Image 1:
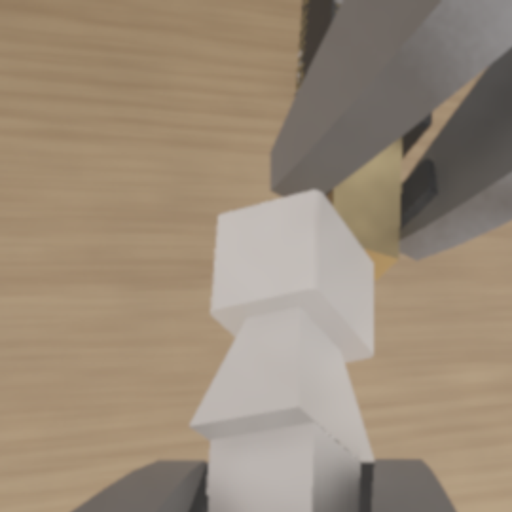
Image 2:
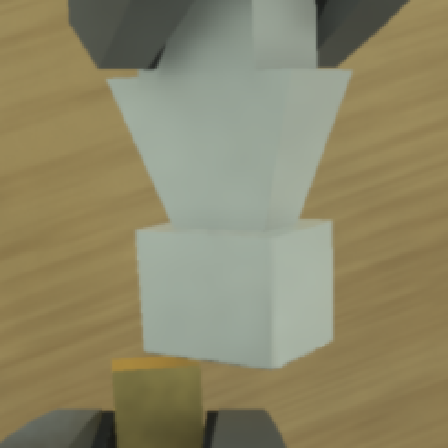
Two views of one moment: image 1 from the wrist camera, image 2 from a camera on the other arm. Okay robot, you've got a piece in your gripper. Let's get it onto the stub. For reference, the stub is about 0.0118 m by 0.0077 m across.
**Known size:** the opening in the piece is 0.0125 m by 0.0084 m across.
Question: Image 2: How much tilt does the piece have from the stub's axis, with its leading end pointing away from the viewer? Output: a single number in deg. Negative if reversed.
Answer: 3

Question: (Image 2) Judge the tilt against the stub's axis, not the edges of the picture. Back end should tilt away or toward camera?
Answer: away

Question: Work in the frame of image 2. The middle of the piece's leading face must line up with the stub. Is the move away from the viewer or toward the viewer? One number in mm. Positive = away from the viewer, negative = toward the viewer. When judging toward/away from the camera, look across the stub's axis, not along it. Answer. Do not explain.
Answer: 3.1

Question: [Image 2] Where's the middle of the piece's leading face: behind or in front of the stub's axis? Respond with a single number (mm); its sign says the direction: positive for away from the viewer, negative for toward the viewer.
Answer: -3.1

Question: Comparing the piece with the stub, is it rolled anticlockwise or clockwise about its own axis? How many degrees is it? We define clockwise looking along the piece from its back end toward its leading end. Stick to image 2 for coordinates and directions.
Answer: Clockwise, 41°

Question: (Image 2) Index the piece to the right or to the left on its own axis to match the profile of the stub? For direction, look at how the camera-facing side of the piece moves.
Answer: Right
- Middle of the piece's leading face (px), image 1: (299, 241)
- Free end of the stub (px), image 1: (355, 260)
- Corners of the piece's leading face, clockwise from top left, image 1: (214, 214), (319, 186), (376, 265), (281, 286)
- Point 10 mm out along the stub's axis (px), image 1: (352, 316)
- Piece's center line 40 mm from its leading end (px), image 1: (289, 489)
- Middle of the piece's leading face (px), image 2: (239, 346)
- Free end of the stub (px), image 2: (154, 362)
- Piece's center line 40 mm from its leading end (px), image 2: (227, 29)
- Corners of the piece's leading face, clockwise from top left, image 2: (140, 352), (210, 325), (336, 340), (275, 371)
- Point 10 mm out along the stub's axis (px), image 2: (150, 290)
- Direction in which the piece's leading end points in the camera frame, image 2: [0.03, 0.96, 0.29]
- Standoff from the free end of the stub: 2.3 mm
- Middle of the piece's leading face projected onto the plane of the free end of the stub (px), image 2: (240, 363)
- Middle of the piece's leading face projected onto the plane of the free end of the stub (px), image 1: (300, 227)

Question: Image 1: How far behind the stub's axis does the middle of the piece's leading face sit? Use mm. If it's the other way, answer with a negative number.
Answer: -8.1

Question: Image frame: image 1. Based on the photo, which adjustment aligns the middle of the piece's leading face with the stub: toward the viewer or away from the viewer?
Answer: Away
